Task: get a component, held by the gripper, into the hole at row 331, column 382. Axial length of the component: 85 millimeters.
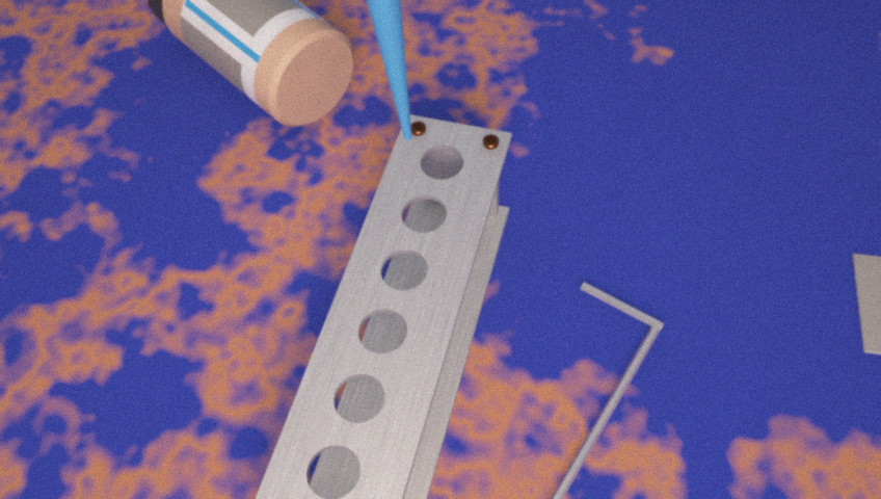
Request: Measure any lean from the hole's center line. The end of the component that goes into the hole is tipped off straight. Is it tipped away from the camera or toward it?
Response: toward

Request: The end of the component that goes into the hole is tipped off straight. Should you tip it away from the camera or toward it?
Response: away

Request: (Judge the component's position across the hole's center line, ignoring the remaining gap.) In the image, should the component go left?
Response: Yes

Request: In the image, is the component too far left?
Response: No

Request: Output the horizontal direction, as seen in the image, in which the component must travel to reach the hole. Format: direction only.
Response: left
